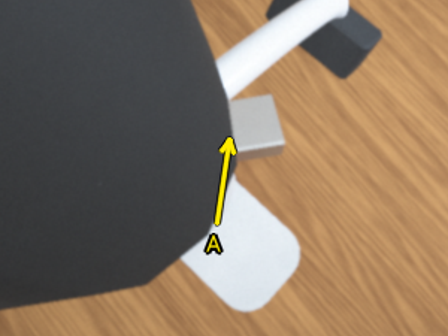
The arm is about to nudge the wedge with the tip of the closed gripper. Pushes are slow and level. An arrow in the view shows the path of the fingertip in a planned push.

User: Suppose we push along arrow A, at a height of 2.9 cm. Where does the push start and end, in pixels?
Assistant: From [217, 223] to [229, 139]

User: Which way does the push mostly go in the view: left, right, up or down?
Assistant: up

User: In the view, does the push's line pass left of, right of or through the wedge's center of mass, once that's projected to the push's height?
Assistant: Left of it

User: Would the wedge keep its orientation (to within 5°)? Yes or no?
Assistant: No
